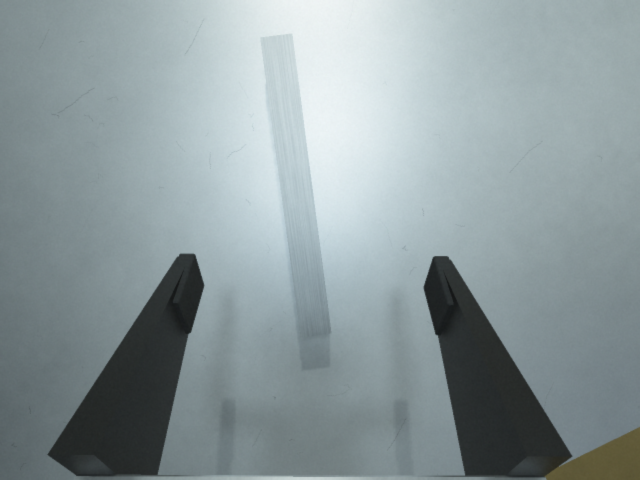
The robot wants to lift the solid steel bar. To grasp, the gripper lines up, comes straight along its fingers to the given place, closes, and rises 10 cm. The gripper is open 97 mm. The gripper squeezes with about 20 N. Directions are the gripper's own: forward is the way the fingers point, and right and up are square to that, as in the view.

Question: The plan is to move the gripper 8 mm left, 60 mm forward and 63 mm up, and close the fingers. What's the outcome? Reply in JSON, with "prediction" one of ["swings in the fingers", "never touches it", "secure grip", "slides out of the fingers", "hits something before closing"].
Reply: {"prediction": "never touches it"}

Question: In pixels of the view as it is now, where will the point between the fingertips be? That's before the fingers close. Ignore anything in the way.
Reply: (298, 68)

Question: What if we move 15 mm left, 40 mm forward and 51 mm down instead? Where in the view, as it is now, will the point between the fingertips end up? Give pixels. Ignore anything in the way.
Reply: (289, 278)

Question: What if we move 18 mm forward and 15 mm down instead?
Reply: (314, 263)
